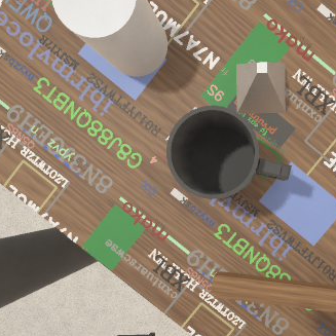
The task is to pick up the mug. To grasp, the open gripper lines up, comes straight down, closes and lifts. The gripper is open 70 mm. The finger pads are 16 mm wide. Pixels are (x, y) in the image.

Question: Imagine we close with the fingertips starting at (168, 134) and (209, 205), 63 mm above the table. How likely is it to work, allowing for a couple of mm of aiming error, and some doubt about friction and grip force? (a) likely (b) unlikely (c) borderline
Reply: c
